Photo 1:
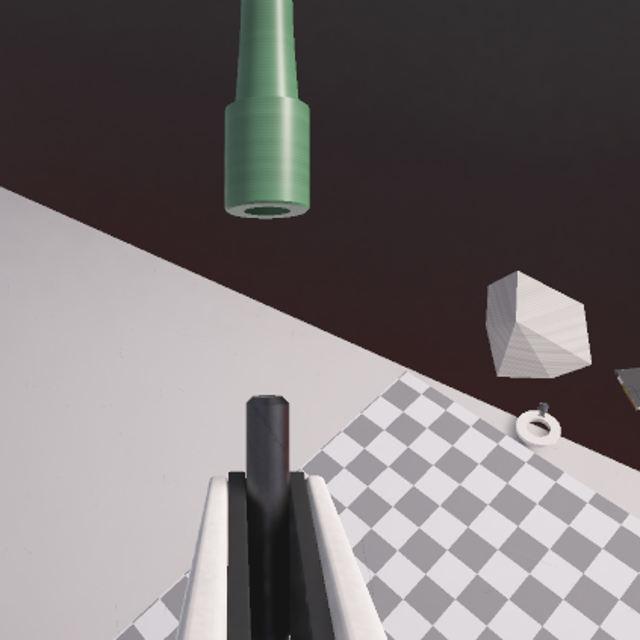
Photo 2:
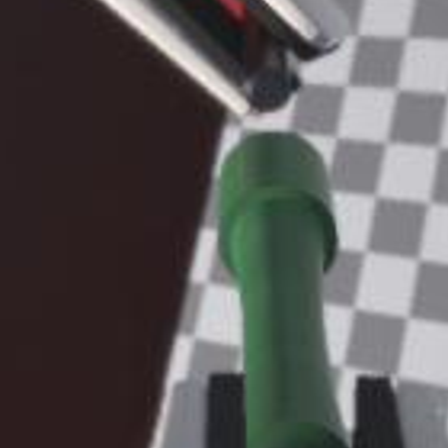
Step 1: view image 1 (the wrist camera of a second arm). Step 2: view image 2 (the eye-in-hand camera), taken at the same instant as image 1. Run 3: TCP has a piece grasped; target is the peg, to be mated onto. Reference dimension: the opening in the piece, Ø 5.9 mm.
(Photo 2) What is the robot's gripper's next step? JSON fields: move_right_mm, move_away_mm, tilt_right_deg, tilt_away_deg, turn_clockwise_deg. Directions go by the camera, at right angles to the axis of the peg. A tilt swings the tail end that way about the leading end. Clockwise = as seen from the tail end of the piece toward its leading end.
{"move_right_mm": 0.0, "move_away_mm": 0.0, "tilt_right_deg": 0, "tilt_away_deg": 0, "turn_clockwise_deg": 0}
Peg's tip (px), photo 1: (267, 396)
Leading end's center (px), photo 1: (267, 211)
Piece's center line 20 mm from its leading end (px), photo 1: (266, 54)
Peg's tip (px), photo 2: (268, 93)
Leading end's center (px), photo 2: (273, 180)
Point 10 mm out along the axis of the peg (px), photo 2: (270, 127)
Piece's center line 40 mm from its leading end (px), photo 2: (289, 423)
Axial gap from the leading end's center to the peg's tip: 0.0231 m
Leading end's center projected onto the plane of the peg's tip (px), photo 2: (268, 93)
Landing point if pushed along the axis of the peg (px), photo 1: (267, 396)
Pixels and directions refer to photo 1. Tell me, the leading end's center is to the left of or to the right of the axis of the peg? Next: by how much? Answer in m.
0.0000 m
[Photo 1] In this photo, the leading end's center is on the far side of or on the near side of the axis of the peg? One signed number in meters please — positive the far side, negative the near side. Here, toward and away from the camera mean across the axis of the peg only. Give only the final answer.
0.0000
